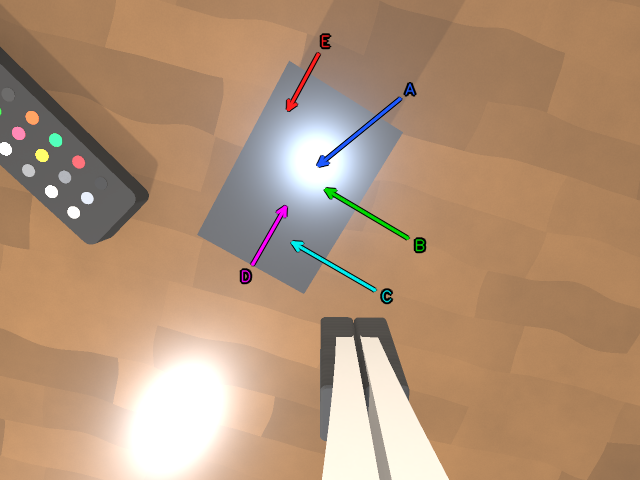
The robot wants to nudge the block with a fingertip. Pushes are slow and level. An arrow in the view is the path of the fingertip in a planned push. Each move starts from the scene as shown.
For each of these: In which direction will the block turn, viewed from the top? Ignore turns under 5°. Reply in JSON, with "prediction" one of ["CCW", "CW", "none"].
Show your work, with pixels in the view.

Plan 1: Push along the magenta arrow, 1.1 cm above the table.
Center of mass: (301, 180)
Path: (252, 264) to (285, 207)
The line of the push goes through the center of mass.
That leaves almost no lever to turn it.
Answer: {"prediction": "none"}

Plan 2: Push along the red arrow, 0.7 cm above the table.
Center of mass: (301, 180)
Path: (318, 54) to (288, 109)
Looking along the push, its line passes 2.6 cm right of the center of mass.
Pushing on the right turns it counterclockwise.
Answer: {"prediction": "CCW"}
